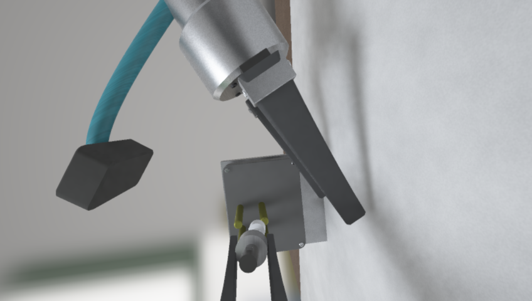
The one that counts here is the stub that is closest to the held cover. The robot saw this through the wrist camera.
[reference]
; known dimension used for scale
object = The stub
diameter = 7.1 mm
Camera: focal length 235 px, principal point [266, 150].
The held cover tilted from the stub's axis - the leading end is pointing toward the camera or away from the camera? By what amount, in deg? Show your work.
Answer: Leading end at [257, 227]
50 mm back along its center line: [252, 247]
If it were straight, that would be at [260, 260]
The difference has a component of 13.2 px toward the camera
At about 1.61 px/mm, that's 13.2 / 1.61 = 8.2 mm
Its back end leans asin(8.2 / 50) = 9° that way, so its leading end points away from the camera
=> Away, 9°
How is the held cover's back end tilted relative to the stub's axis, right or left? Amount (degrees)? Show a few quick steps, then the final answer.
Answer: Leading end at [257, 227]
50 mm back along its center line: [252, 247]
If it were straight, that would be at [260, 260]
The difference has a component of 6.7 px left
At about 1.68 px/mm, that's 6.7 / 1.68 = 4.0 mm
Its back end leans asin(4.0 / 50) = 5° that way, so its leading end points right
=> Left, 5°
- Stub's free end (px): [264, 221]
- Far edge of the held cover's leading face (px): [258, 235]
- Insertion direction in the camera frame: [-0.07, -0.07, 1.00]
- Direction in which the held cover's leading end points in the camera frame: [0.03, 0.08, 1.00]
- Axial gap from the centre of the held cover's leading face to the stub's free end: 9.8 mm
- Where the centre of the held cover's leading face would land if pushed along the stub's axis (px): [257, 223]
